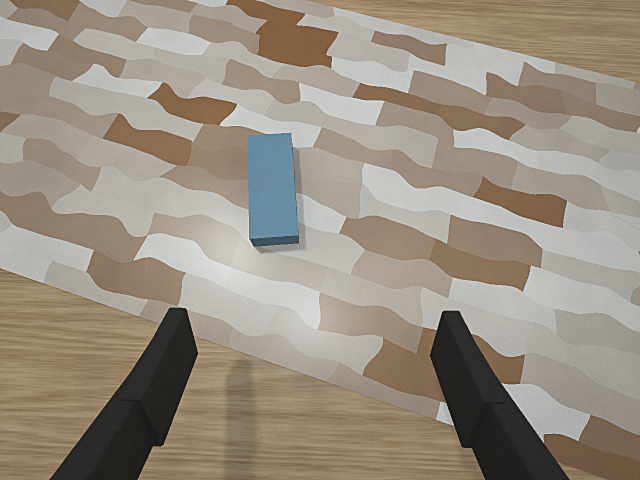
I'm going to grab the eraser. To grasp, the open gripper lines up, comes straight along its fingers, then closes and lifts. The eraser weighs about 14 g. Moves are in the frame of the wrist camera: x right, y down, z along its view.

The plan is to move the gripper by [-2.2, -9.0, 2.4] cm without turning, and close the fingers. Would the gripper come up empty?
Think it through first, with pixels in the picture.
Open fingertips: [164, 107] and [365, 110]
Their height above the table: 4.5 cm
Way in: clear.
Between the pads: nothing. They close 3.2 cm to the side of it.
Answer: Yes

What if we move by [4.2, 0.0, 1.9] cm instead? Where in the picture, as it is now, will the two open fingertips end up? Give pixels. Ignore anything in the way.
[312, 319] and [521, 321]

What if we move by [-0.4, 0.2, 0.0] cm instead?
[183, 338] and [425, 340]

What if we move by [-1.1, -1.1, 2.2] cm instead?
[187, 292] and [391, 294]

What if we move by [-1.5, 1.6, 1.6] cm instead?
[172, 359] and [385, 361]
